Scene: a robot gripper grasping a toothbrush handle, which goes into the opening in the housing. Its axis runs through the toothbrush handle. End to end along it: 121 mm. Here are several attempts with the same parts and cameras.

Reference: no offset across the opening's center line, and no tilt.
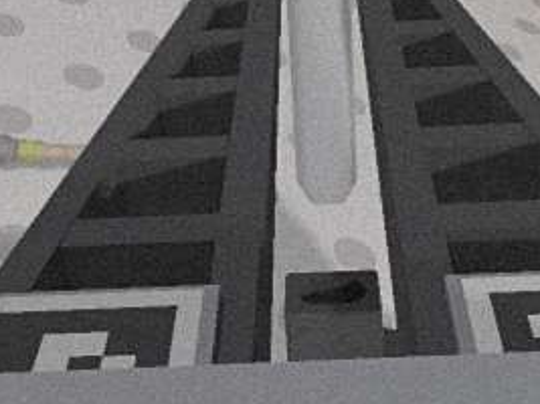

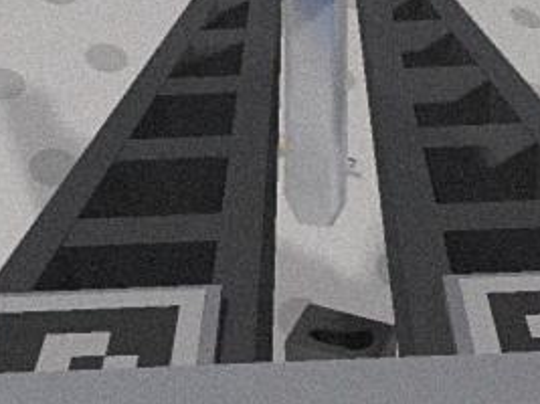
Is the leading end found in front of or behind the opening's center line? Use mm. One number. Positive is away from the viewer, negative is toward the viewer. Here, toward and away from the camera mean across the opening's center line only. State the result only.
-2.8
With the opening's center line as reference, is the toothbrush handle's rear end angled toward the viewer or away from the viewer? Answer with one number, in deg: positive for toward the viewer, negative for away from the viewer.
-7

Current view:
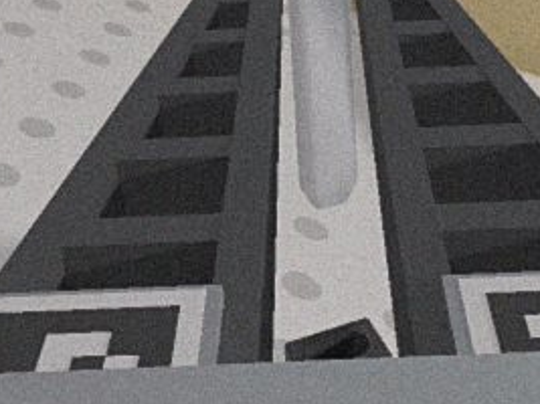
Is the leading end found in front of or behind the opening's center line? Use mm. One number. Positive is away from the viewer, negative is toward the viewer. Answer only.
0.0
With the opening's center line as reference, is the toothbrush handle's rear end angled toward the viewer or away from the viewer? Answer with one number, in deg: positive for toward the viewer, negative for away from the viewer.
0

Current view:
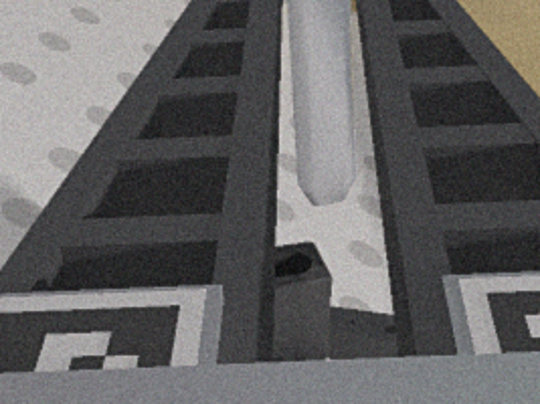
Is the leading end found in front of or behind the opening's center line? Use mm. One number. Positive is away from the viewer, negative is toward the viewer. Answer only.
-1.5
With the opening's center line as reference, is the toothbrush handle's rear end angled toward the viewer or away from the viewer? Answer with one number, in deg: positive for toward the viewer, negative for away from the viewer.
2

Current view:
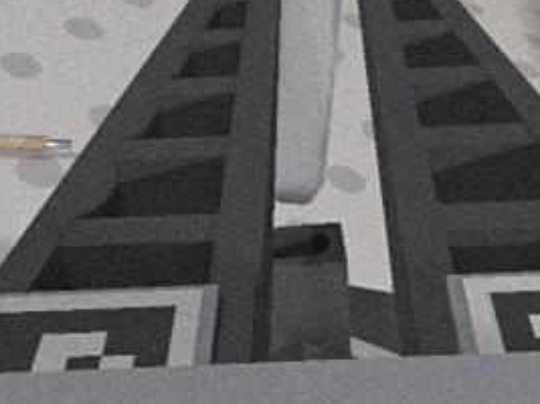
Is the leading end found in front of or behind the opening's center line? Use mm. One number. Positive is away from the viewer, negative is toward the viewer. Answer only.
4.6
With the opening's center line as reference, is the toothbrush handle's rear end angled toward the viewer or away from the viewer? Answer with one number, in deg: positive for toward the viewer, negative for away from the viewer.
0

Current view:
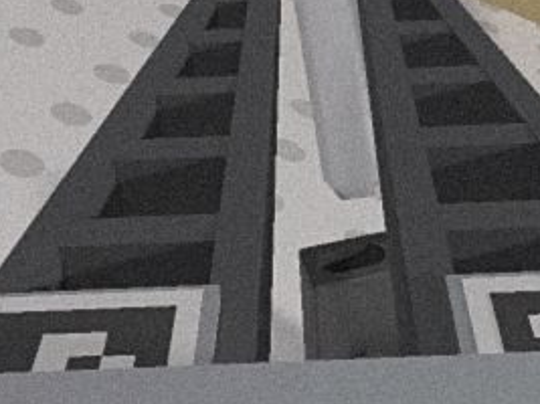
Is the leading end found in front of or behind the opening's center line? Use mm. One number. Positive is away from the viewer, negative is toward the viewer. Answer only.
1.7
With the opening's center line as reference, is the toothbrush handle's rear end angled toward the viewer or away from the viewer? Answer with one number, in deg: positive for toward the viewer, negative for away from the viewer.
2

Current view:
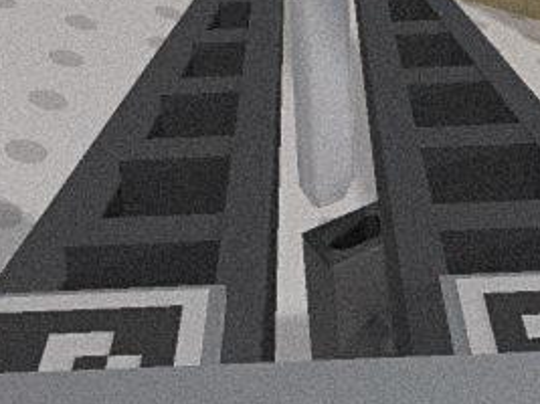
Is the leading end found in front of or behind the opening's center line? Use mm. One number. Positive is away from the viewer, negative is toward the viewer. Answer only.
-6.6
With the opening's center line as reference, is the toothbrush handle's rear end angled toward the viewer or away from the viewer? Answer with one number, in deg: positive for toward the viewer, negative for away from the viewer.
-3

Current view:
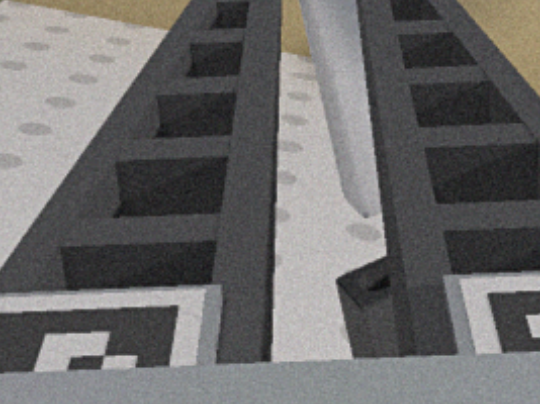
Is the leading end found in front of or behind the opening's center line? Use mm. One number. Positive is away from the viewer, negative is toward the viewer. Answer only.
-0.1
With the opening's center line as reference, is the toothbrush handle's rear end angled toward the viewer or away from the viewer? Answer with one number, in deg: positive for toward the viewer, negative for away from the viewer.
0
